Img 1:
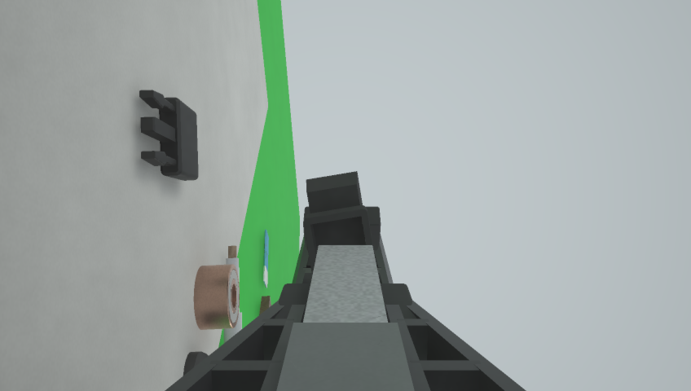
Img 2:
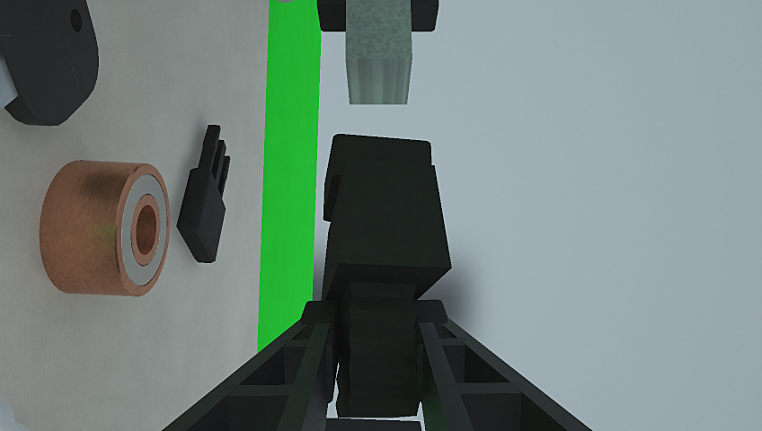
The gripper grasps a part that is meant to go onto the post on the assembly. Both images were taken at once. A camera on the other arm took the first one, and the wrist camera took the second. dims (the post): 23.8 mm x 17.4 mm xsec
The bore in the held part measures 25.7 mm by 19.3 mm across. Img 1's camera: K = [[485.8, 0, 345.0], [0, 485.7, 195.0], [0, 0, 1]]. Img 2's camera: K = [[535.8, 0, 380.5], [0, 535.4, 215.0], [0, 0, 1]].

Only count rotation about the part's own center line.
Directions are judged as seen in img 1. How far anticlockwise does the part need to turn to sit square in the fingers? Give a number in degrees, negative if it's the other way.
-9
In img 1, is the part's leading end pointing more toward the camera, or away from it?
Toward
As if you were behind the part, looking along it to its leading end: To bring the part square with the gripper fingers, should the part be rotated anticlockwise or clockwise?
Anticlockwise
